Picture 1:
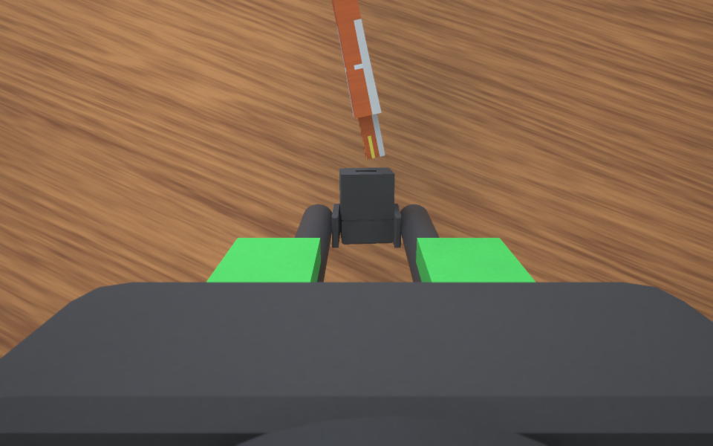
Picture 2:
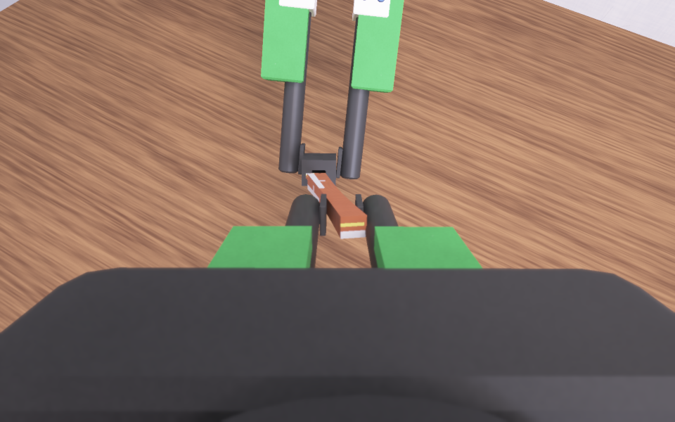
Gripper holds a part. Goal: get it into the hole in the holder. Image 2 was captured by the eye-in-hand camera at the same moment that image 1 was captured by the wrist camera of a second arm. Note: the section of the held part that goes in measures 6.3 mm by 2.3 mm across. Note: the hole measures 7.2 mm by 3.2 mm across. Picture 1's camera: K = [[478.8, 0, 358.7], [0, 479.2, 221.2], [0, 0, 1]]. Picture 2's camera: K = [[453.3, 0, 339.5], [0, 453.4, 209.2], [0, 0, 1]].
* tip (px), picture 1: (375, 157)
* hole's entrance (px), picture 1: (366, 170)
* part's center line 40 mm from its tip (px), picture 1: (350, 32)
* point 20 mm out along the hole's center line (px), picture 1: (366, 110)
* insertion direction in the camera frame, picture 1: [0.00, 0.96, 0.26]
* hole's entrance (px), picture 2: (318, 173)
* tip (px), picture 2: (311, 175)
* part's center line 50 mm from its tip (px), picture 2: (331, 199)
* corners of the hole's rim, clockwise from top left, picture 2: (311, 170), (325, 170), (325, 176), (311, 176)
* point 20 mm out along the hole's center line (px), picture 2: (317, 181)
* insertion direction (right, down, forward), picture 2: [-0.01, -0.27, 0.96]
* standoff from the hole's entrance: 4.6 mm
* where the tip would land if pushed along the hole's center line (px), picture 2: (312, 173)
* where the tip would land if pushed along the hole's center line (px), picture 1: (375, 170)
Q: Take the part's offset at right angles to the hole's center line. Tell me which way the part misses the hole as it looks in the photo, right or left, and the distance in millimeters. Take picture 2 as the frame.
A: Left, 3.3 millimeters
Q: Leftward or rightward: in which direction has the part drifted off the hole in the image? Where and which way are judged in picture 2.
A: Leftward
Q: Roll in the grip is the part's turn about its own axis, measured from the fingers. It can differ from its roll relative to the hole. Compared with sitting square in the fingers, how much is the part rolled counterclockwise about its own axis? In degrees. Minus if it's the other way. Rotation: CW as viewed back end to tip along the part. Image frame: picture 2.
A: 0
